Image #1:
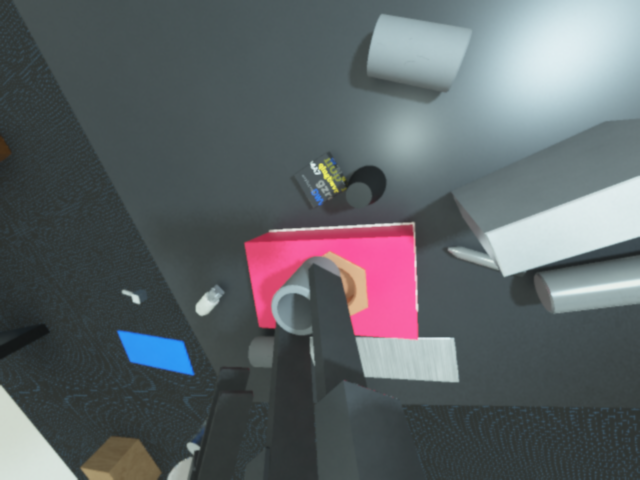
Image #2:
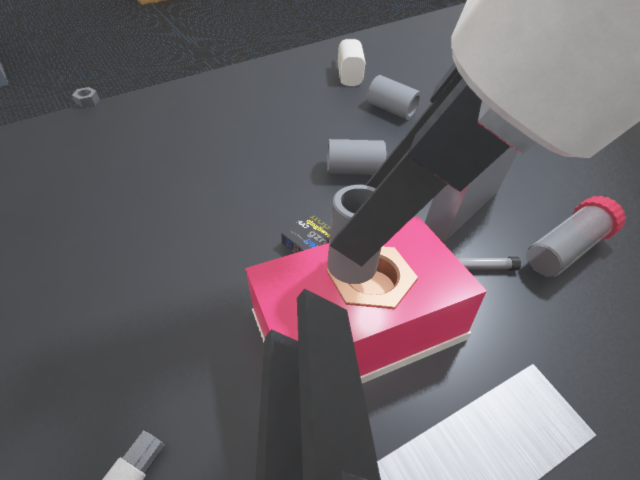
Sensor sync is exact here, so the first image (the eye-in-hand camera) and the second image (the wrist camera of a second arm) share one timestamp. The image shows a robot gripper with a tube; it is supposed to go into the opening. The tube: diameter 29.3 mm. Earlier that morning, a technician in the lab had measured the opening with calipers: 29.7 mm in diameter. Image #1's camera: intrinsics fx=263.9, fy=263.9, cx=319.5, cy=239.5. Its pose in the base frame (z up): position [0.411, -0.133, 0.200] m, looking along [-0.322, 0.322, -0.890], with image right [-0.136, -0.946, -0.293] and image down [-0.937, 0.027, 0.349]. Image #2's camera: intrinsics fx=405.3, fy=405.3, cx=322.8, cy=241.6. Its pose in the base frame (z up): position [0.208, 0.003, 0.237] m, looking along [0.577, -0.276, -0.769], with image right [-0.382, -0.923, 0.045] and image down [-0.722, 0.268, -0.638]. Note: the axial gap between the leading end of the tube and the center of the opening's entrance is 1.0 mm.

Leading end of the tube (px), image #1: [319, 275]
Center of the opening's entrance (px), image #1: [333, 288]
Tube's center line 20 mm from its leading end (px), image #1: [311, 288]
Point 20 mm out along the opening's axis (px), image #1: [324, 301]
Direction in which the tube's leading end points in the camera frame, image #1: [0.26, -0.27, 0.93]
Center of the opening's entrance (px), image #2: [371, 272]
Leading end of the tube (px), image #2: [352, 264]
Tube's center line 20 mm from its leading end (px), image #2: [355, 240]
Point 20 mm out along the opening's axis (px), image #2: [374, 248]
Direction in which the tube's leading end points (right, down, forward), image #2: [-0.06, 0.71, 0.70]
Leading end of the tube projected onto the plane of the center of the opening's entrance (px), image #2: [351, 265]
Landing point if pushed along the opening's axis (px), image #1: [320, 275]
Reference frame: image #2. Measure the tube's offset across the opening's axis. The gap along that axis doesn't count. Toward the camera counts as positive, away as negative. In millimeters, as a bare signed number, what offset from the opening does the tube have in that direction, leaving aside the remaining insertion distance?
-3.9
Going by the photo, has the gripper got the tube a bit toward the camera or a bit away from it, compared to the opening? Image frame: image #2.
A bit away from the camera, 3.9 mm.
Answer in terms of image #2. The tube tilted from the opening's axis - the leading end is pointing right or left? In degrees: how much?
3.4° left
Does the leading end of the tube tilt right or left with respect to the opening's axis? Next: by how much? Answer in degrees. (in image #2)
3.4° left
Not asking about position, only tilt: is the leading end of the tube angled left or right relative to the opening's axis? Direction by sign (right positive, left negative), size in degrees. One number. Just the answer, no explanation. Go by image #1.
-3.0
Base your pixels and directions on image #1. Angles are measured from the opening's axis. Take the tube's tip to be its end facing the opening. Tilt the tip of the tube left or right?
Right
